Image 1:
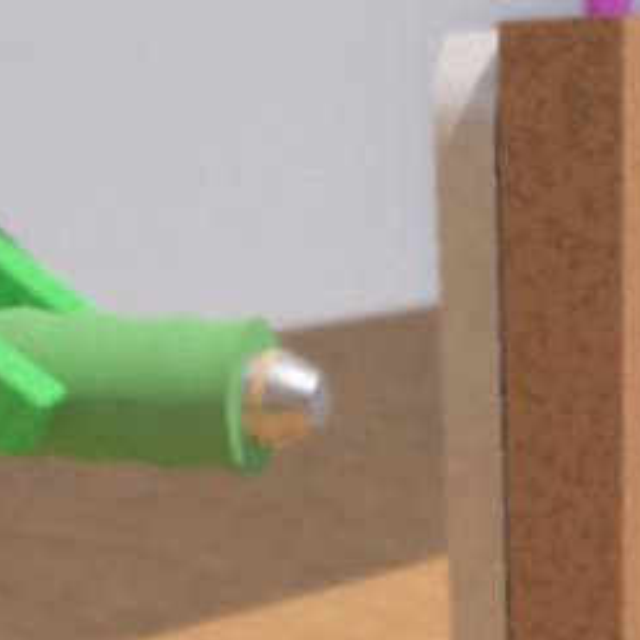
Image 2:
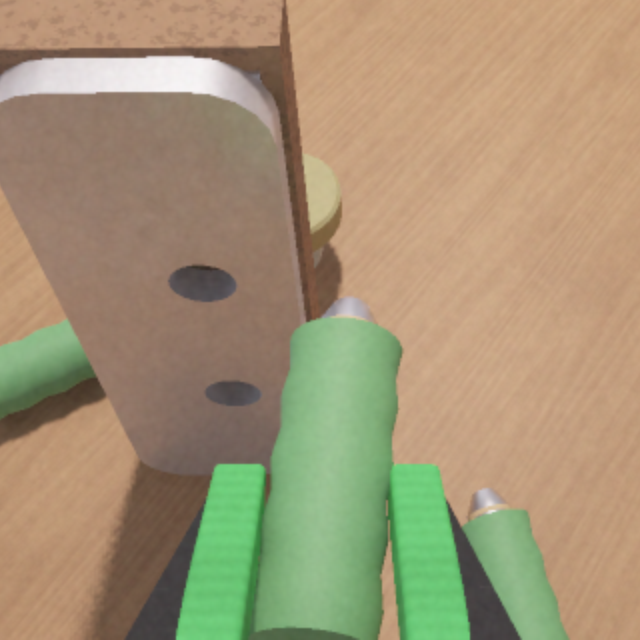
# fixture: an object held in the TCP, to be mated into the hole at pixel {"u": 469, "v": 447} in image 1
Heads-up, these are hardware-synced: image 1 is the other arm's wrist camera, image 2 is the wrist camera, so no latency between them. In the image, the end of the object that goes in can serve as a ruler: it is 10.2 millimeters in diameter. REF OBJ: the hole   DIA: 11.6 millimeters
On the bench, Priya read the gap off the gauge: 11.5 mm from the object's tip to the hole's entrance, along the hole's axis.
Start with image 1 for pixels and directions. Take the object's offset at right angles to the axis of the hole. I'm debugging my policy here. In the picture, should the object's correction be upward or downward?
Downward

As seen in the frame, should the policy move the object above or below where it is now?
Below

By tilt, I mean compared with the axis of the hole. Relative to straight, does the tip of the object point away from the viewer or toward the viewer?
toward

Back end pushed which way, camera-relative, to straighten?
Toward the camera.

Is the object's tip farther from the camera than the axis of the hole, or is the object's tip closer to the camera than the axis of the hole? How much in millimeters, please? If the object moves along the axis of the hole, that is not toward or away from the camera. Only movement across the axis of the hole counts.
Closer, 27.4 mm

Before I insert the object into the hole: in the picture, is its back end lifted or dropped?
Lifted
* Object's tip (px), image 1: (320, 401)
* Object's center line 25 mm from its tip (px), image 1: (108, 389)
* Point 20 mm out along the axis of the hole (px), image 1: (310, 447)
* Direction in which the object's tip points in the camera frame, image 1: [0.96, 0.10, -0.27]
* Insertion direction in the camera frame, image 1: [0.98, 0.03, -0.21]
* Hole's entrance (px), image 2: (202, 283)
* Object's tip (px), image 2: (351, 307)
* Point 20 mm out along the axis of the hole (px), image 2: (189, 391)
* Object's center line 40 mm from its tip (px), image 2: (320, 569)
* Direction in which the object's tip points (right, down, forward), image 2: [0.07, -0.75, 0.66]
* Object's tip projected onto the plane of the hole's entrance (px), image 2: (351, 246)
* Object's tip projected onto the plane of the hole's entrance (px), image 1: (424, 401)
